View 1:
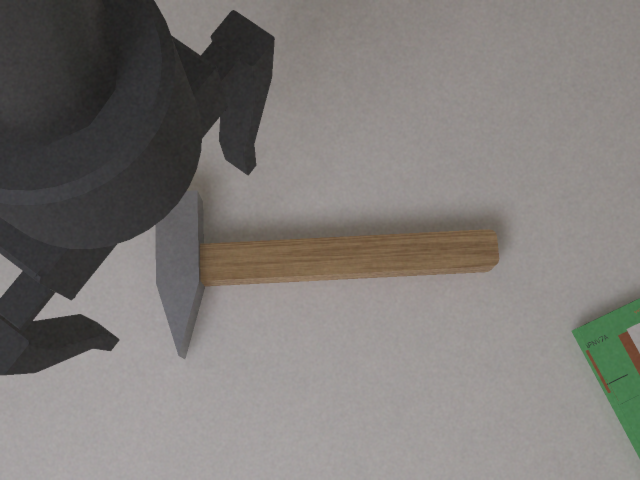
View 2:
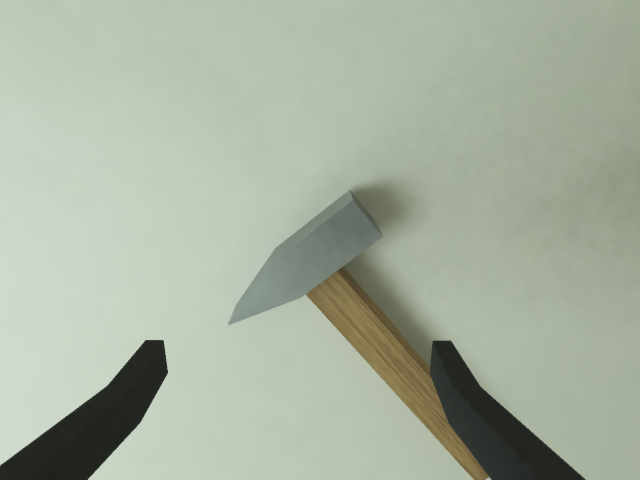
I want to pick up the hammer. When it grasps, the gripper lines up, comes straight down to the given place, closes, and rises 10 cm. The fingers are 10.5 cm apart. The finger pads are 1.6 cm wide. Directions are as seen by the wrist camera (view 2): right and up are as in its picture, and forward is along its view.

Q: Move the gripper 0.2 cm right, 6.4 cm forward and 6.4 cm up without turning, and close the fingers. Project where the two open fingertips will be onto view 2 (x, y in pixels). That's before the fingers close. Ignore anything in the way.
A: [211, 208] and [405, 208]

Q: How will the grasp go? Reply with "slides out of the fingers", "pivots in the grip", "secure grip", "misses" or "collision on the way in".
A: slides out of the fingers
